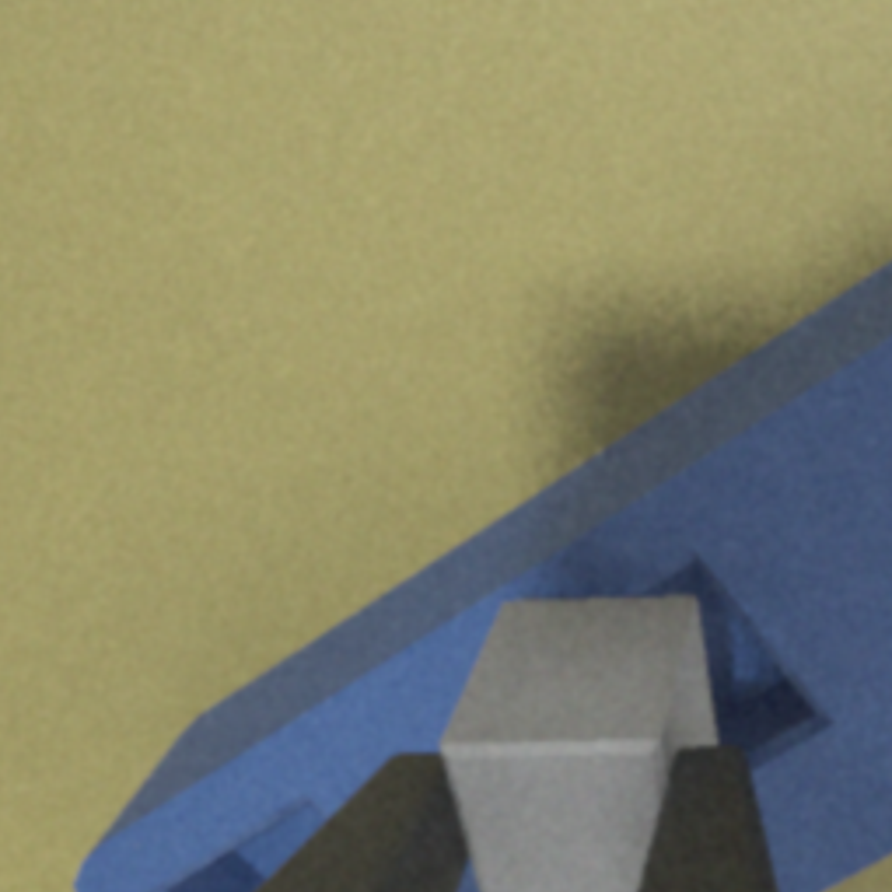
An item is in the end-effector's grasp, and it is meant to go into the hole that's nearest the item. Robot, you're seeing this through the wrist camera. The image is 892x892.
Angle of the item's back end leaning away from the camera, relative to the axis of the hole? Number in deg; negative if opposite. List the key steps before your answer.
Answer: If it were straight, the item would be seen about 31° from end-on
It's seen about 37° from end-on
Its back end leans 37 - 31 = 6° further from the camera, so its leading end points nearer to the camera
Answer: +6

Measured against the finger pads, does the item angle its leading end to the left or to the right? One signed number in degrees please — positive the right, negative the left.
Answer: 0

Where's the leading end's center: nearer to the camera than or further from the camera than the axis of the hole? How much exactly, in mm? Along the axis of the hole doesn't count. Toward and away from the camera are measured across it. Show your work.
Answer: Leading end at [615, 672], hole at [672, 696]
Gap along the axis ≈ 4.9 mm
Pushed straight in, it lands at [624, 644]
Its miss has a component of 38.6 px nearer to the camera
Scale that way ≈ 9.67 px/mm
Offset = 38.6 / 9.67 = 4.0 mm
Answer: 4.0 mm nearer

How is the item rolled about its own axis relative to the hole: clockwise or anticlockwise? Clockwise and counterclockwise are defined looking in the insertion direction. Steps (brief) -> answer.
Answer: Across its leading end, its midline runs from [531, 674] to [700, 670]
Matched to the hole, that would run from [551, 709] to [682, 634]
So it's rolled about 31° clockwise
Answer: clockwise

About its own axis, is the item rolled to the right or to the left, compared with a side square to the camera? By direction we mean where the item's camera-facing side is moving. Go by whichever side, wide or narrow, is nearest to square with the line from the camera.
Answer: left

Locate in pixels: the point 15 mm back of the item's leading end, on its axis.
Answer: [580, 785]

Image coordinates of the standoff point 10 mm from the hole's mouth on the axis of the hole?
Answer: [657, 758]

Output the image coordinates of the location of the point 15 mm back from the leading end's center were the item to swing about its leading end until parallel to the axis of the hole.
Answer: [585, 770]
